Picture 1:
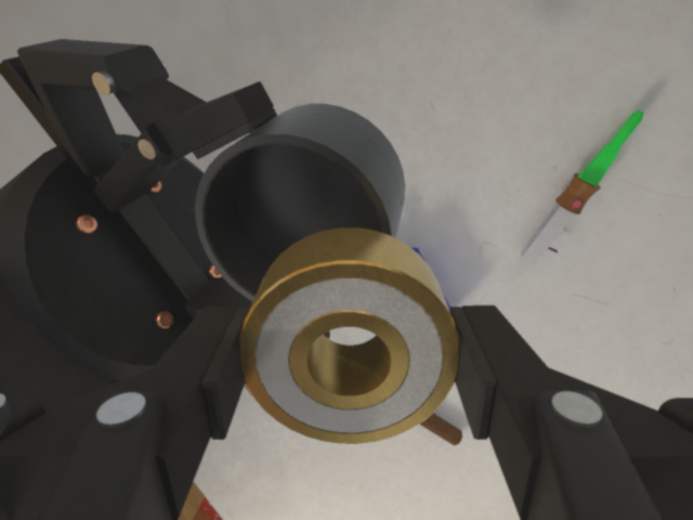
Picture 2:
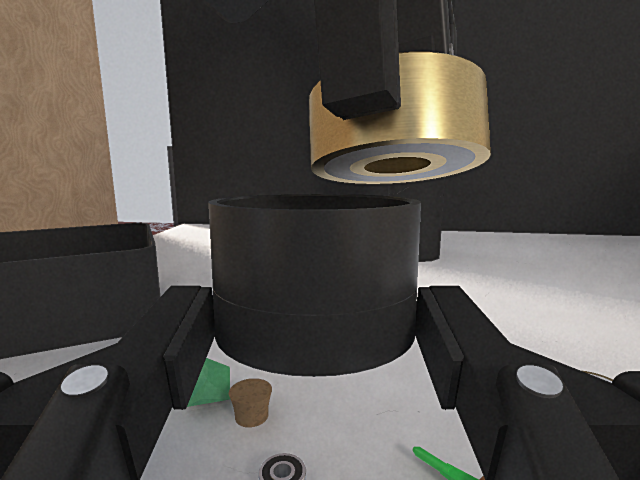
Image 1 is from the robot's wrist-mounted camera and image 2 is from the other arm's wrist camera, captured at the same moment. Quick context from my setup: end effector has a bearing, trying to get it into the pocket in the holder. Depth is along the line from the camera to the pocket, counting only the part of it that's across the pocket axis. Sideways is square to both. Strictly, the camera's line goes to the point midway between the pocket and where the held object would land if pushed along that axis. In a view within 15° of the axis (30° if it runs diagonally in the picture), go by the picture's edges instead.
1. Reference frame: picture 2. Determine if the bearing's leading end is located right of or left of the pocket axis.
Right
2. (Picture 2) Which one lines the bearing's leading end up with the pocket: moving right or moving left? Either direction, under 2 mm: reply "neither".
Left
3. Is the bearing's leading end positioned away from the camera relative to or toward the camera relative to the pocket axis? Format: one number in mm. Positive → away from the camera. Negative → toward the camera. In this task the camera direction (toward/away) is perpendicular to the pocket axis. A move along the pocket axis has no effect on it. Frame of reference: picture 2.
7.2
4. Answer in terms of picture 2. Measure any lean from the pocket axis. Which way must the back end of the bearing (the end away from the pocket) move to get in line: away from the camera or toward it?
Toward it
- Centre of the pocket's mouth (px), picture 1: [290, 237]
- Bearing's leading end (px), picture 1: [349, 315]
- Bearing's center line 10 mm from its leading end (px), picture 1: [349, 348]
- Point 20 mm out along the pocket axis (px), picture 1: [244, 302]
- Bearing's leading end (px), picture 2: [397, 165]
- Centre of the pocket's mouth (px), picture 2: [315, 200]
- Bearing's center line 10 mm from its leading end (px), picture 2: [394, 114]
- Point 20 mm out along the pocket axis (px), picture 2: [314, 82]
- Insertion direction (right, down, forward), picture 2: [0.00, 0.98, 0.18]
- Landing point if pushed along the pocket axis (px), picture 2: [395, 197]
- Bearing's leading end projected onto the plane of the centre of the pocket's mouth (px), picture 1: [356, 295]
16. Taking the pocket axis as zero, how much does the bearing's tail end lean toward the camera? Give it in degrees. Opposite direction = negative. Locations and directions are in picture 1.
12
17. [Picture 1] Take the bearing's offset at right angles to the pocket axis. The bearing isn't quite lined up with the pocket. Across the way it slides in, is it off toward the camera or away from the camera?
away
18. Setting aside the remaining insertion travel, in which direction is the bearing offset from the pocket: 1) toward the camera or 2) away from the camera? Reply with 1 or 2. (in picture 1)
2
